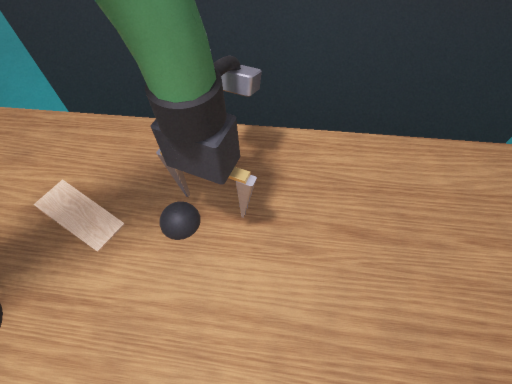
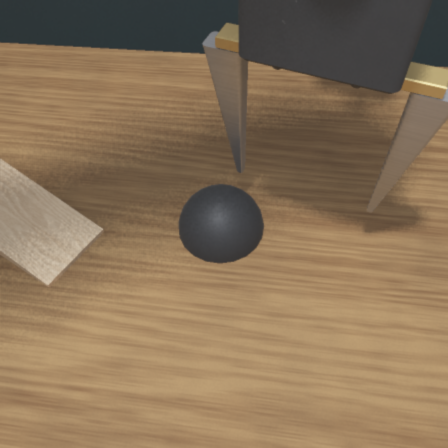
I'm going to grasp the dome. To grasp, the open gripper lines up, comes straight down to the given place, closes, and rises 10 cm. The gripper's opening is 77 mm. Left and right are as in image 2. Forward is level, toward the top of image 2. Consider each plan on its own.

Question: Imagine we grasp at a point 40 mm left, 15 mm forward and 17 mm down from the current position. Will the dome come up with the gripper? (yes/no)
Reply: no

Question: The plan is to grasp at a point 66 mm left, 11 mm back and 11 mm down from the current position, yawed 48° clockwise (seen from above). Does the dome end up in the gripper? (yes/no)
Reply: no

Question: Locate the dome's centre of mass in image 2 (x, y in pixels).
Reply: (220, 217)
